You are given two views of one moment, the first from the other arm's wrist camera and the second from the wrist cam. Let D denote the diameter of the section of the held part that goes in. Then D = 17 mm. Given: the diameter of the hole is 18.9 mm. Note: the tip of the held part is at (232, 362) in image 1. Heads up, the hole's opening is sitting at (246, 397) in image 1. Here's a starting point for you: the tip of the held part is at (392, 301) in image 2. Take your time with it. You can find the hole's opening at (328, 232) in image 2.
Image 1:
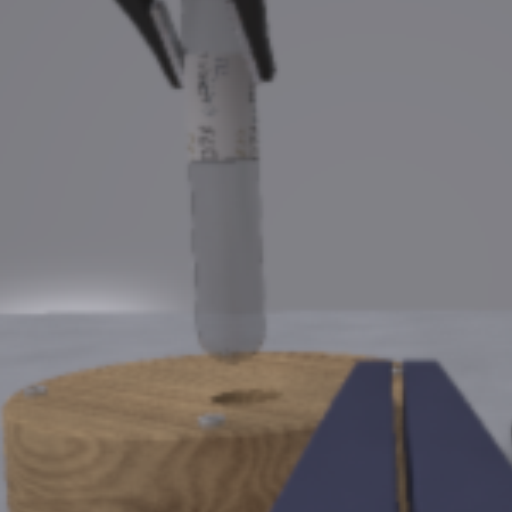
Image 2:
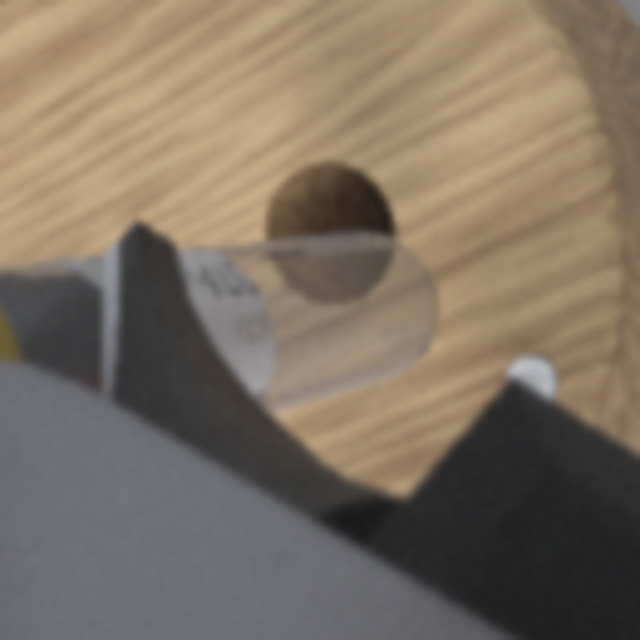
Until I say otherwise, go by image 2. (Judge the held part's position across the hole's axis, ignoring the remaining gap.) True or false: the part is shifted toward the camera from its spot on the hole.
True
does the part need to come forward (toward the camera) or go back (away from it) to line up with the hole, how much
back, 12 mm
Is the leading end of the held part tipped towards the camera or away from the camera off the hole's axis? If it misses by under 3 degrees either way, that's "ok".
ok
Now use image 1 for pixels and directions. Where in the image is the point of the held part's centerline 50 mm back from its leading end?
(223, 159)
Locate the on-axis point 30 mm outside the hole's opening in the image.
(241, 283)
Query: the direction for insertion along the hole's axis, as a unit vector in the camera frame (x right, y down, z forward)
[0.03, 1.00, 0.08]
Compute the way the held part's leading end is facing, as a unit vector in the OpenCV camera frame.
[0.03, 1.00, 0.08]
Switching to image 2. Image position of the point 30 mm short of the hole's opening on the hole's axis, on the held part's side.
(223, 243)
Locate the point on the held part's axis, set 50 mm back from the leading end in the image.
(191, 340)
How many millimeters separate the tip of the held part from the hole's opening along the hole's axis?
12 mm
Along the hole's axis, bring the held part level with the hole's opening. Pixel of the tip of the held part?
(427, 293)
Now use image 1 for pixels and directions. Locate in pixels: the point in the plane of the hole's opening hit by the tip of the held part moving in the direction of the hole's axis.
(235, 409)
